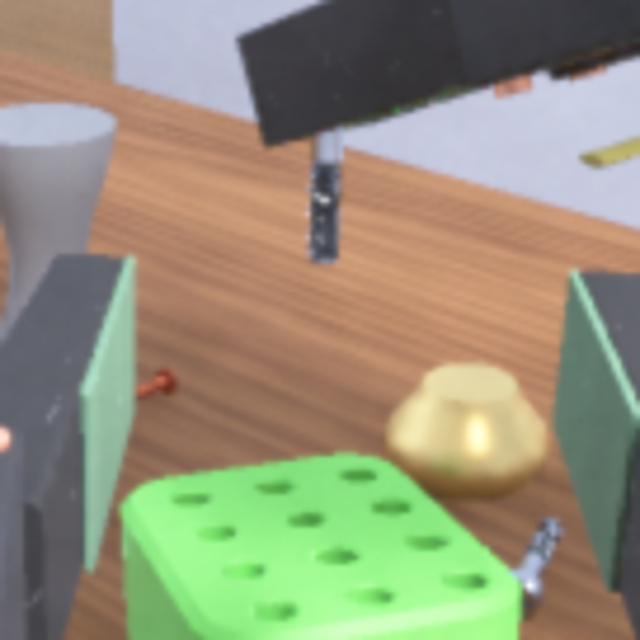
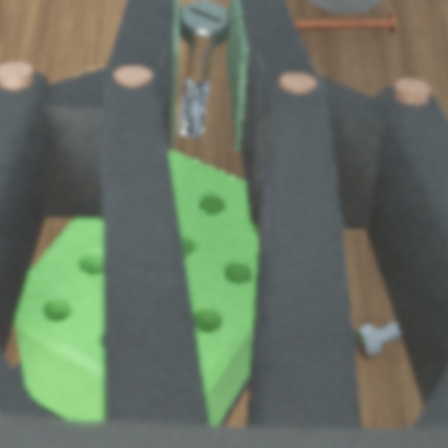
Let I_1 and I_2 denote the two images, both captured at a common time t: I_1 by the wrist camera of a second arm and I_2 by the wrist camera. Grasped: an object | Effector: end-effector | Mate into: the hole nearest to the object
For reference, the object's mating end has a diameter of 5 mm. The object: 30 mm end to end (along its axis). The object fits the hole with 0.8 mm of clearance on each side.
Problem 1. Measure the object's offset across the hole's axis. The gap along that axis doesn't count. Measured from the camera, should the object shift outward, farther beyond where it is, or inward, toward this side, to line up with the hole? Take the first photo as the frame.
Outward
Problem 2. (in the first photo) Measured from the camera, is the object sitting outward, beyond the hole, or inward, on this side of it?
Inward
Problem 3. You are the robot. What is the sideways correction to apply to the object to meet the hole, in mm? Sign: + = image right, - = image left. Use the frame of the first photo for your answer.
-3.4 mm
